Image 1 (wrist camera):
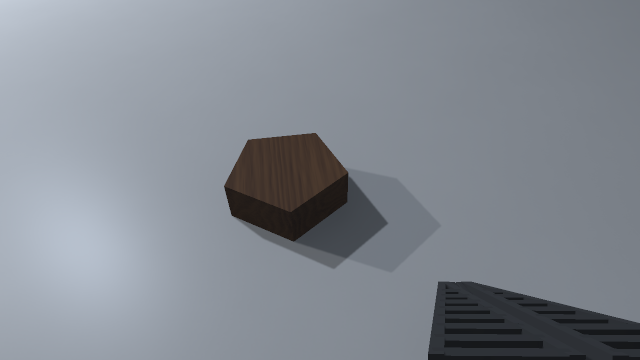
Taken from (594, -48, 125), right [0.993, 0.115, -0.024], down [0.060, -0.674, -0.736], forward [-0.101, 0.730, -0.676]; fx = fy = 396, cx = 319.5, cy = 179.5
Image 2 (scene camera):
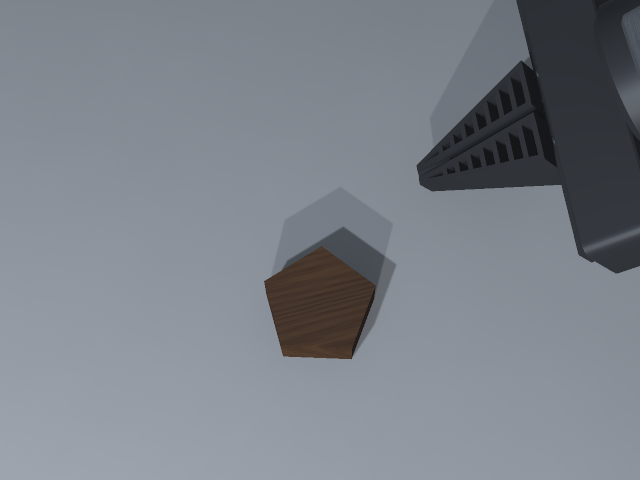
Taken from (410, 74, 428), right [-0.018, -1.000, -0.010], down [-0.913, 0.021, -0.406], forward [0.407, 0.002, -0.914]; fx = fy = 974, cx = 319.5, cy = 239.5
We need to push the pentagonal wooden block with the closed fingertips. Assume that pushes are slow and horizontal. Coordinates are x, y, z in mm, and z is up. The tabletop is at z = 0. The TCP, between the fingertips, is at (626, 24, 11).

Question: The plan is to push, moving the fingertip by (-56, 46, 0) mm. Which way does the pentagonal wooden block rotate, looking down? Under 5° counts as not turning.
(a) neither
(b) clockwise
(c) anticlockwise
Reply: a

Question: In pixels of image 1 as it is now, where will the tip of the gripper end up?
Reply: (302, 188)

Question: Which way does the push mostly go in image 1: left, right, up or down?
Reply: left

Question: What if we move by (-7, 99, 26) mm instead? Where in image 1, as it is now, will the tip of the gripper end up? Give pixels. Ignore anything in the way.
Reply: (421, 73)

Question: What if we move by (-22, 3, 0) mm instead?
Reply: (385, 283)

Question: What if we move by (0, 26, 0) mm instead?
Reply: (445, 235)

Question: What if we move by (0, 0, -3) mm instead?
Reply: (453, 302)
